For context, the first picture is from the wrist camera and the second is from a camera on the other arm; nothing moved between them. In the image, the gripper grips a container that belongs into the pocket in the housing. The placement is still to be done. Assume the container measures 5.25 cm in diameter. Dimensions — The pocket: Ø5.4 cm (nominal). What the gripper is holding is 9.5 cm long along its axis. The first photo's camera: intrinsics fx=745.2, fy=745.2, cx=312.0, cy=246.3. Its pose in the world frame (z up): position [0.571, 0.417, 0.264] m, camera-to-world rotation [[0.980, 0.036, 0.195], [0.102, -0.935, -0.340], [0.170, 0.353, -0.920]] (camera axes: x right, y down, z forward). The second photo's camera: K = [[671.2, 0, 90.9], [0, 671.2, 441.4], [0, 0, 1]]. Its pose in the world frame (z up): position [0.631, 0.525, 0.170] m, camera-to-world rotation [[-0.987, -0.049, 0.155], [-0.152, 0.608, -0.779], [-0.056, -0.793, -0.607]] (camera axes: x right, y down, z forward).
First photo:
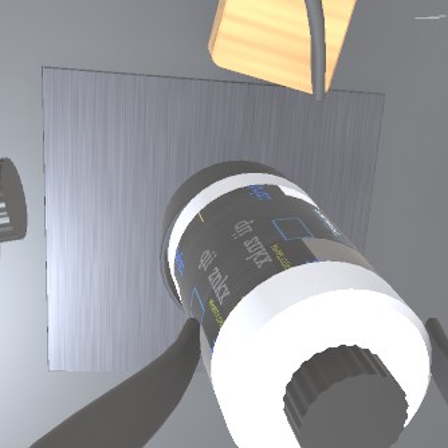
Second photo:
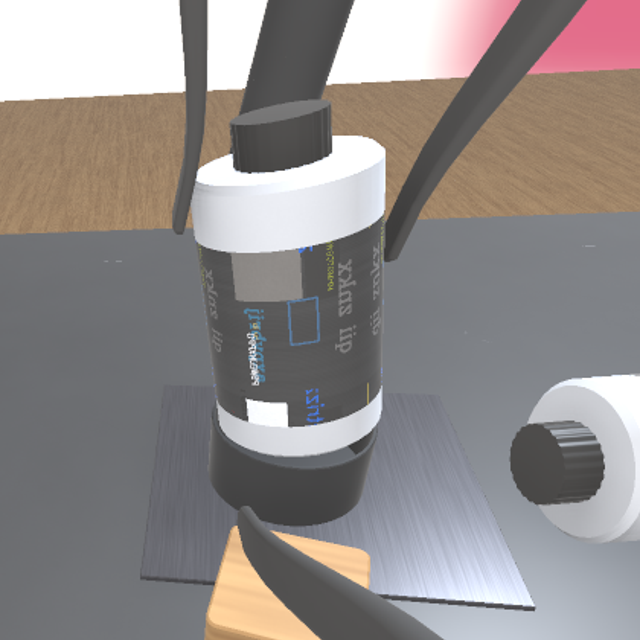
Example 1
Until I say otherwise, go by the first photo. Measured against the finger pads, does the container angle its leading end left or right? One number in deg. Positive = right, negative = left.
-19
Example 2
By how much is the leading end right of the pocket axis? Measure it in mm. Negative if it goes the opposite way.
1.9
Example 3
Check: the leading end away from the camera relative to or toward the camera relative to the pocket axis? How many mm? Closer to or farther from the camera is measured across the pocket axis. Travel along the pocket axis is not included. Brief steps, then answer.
The first photo: leading end at (247, 246), pocket at (244, 259)
The second photo: leading end at (297, 415), pocket at (292, 417)
Let g be the gap along the axis, d the offset away from the first photo's camera, and s the offset to the right in the first photo
s ≈ 1.9 mm
In the first photo it looks -4.2 mm out along the axis: 0.38 g + 0.93 d - 0.01 s = -4.2
In the second photo it looks 0.9 mm out along the axis: 0.82 g + 0.51 d - 0.25 s = 0.9
Solving: g = 6.0 mm, d = -6.9 mm
Answer: toward, 6.9 mm
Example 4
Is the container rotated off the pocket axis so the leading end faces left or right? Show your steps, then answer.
Leading end at (247, 246)
50 mm back along its center line: (292, 321)
If it were straight, that would be at (263, 311)
The difference has a component of 26.4 px right
At about 3.7 px/mm, that's 26.4 / 3.7 = 7.1 mm
Its back end leans asin(7.1 / 50) = 8° that way, so its leading end points left
Answer: left
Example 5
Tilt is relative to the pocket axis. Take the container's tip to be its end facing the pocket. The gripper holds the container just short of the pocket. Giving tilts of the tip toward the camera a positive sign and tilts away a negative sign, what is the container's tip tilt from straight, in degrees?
+6°
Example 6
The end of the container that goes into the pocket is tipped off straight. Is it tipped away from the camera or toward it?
toward
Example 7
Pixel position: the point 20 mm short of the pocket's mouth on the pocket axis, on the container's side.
(249, 283)
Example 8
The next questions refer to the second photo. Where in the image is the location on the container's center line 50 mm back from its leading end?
(288, 275)
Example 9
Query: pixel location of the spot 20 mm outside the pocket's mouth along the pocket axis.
(300, 369)
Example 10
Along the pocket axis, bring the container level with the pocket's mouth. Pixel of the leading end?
(295, 430)
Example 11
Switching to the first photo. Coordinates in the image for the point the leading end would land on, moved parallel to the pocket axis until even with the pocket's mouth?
(245, 239)
